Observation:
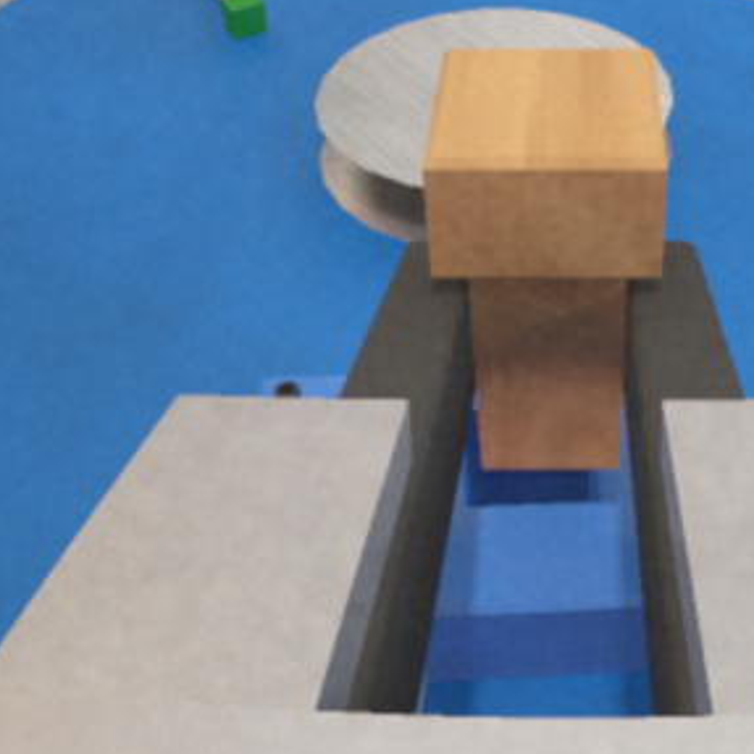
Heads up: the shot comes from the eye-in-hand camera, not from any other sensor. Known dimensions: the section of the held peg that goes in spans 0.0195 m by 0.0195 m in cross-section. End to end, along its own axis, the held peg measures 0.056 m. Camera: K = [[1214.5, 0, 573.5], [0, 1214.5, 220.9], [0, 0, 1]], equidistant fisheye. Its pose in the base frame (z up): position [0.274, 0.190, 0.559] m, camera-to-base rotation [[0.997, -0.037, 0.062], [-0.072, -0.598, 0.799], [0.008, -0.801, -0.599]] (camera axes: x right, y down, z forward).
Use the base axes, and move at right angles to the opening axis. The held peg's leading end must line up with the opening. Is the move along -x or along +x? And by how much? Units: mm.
3.4 mm -x
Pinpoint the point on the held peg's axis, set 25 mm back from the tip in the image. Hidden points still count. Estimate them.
(549, 296)
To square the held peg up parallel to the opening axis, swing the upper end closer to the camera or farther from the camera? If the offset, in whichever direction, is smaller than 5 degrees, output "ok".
ok
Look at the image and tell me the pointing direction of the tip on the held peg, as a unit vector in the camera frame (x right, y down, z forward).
[0.00, 0.80, 0.59]
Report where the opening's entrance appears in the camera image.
(529, 454)
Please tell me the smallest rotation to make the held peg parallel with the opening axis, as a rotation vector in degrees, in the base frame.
[0, 0, 0]
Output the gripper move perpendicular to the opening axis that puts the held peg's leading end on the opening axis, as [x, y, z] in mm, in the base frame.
[-3.4, 2.3, 0.0]
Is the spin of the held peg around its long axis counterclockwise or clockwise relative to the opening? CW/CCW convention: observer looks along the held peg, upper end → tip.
clockwise
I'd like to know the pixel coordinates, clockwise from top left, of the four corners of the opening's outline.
(463, 410), (589, 405), (600, 501), (464, 507)
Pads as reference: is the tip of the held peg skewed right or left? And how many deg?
0 degrees
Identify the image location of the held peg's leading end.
(551, 425)
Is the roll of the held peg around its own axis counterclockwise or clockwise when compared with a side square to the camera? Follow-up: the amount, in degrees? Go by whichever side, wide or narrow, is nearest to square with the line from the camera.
1 degree clockwise
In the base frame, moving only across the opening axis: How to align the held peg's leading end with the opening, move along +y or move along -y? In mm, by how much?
2.3 mm +y
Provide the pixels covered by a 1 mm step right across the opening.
6.5
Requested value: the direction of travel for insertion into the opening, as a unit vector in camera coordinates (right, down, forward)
[-0.01, 0.80, 0.60]
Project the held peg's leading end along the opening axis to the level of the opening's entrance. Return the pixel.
(552, 464)
